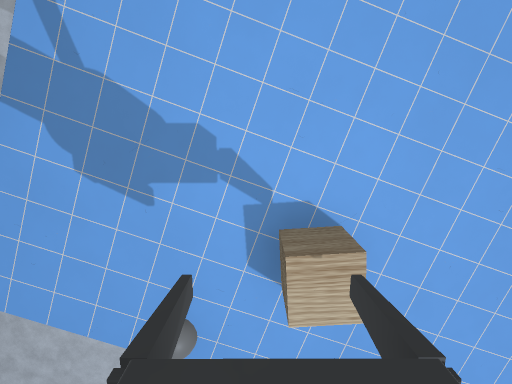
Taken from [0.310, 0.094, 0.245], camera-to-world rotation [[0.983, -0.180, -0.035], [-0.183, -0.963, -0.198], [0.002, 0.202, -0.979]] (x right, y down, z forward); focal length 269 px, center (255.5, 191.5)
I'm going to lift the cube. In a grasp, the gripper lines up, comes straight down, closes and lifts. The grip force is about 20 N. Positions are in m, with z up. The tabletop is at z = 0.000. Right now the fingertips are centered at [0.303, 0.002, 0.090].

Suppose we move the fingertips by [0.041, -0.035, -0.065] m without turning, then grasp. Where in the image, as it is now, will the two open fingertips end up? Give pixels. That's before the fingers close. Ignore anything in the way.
[263, 273] and [375, 273]

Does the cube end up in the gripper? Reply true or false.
true

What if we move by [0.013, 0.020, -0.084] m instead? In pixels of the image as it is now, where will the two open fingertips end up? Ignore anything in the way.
[222, 214] and [330, 214]

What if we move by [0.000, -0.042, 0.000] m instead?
[207, 341] and [357, 341]

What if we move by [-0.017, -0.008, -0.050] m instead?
[188, 264] and [309, 264]

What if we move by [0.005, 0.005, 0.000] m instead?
[199, 277] and [357, 277]
